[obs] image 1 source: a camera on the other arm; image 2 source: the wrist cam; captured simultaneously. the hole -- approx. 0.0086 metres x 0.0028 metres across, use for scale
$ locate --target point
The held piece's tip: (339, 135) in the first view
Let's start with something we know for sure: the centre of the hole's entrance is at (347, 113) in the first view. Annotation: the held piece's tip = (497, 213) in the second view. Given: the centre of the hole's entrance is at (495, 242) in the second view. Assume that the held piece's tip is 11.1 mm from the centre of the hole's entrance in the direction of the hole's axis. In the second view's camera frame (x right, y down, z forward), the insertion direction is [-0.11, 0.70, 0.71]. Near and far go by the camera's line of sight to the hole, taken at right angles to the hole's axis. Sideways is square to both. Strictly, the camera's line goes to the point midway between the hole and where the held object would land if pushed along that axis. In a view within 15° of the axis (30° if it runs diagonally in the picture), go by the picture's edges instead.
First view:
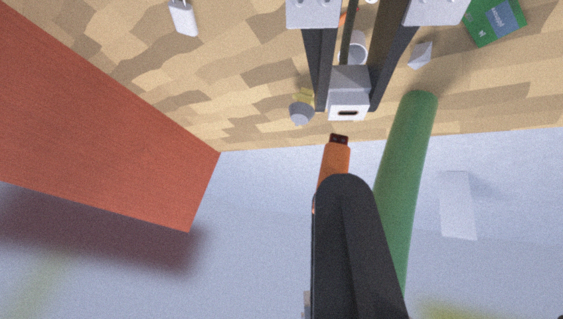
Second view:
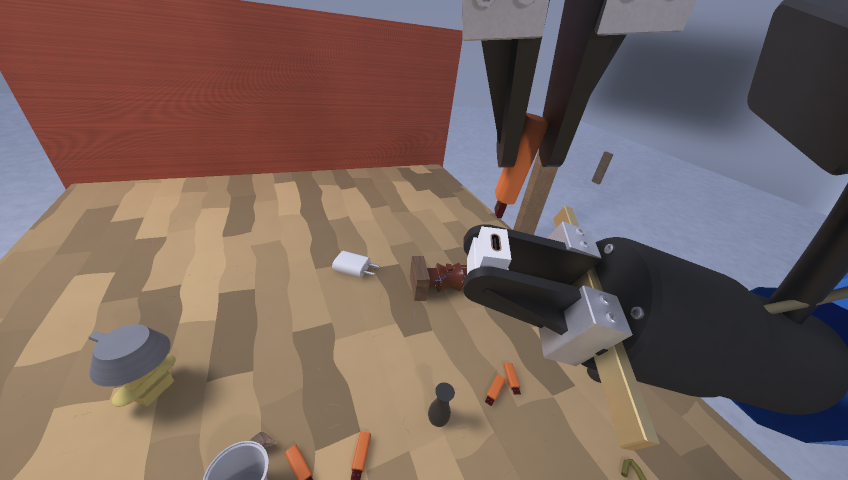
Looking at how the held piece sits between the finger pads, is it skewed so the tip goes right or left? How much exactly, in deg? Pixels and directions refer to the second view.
15 deg left
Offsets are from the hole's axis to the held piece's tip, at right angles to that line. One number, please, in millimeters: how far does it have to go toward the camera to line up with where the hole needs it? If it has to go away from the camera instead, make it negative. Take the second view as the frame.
+3.7 mm
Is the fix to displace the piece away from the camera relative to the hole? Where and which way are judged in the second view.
No
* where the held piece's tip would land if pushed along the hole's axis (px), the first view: (337, 115)
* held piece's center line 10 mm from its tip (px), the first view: (336, 153)
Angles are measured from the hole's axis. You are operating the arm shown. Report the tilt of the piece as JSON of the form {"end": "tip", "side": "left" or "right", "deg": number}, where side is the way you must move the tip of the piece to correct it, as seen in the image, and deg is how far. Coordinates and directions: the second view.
{"end": "tip", "side": "right", "deg": 2}
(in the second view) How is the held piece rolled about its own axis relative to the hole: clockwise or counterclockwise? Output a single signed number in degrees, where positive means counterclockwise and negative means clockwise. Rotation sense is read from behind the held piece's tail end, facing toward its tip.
-3
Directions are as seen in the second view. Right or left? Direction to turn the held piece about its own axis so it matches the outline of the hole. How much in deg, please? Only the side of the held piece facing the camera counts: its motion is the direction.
3 deg right
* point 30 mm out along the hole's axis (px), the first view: (355, 173)
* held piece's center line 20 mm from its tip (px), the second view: (517, 165)
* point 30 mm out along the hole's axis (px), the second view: (519, 181)
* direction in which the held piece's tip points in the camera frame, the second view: [-0.23, 0.82, 0.53]
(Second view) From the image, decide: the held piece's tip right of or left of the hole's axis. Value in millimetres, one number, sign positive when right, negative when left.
-3.1
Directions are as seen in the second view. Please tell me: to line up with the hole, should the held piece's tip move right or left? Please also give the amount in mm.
3.1 mm right
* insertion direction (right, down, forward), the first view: [0.04, -0.89, 0.45]
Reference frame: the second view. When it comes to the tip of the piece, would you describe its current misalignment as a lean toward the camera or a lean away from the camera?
Toward
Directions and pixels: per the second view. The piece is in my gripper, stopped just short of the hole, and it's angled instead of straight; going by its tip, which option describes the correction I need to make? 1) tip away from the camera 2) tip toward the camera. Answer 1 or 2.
1
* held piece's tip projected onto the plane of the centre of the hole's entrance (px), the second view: (490, 233)
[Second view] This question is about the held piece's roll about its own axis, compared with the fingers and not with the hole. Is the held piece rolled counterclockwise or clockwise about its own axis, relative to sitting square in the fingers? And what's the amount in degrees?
0 deg
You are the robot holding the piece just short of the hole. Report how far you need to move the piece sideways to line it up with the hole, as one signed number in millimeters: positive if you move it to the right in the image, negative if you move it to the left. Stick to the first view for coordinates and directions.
+4.8 mm
